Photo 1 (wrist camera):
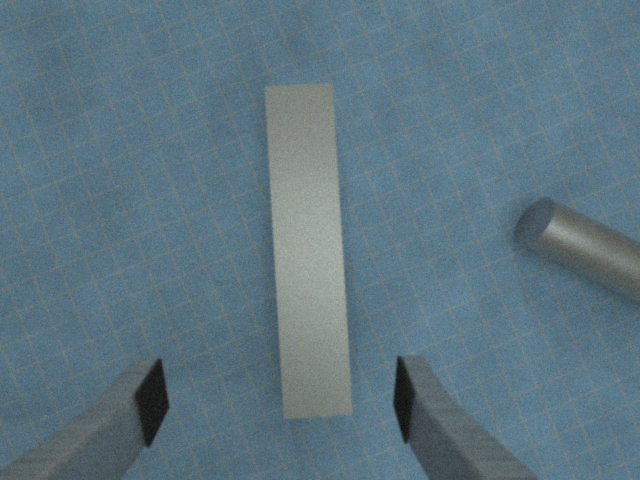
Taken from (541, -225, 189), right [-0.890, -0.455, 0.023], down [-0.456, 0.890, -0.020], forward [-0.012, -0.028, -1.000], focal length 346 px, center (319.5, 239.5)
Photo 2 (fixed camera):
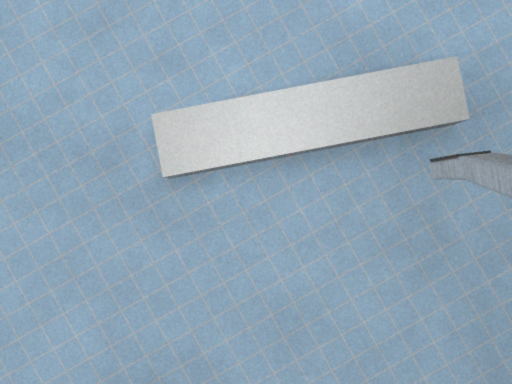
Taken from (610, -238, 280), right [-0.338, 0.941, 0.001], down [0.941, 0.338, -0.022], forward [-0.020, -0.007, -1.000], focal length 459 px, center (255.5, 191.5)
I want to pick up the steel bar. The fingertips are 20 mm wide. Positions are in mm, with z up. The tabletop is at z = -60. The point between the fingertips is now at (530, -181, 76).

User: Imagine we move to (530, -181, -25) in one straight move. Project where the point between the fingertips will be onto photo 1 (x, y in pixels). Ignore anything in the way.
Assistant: (295, 317)

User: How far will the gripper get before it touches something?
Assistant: All the way
